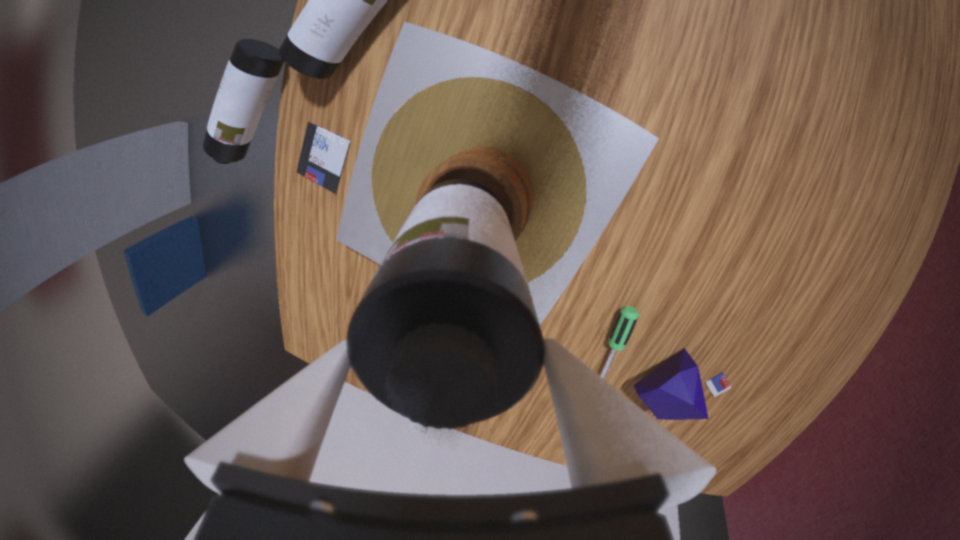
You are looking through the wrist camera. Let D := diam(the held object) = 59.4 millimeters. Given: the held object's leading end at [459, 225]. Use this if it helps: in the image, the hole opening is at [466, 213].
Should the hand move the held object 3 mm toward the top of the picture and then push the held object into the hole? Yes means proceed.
No. Swing the held object's rear end 15° left, pivoting on its leading end. Then make that move, and slide it straight in.
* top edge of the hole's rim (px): [466, 168]
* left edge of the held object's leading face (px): [415, 225]
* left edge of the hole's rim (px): [424, 211]
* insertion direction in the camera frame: [0.25, -0.43, 0.87]
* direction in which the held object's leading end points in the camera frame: [-0.02, -0.42, 0.91]
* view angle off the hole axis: 24°
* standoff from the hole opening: 16 mm
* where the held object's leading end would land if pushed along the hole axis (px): [466, 217]
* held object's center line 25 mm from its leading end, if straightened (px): [446, 239]
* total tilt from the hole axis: 15°
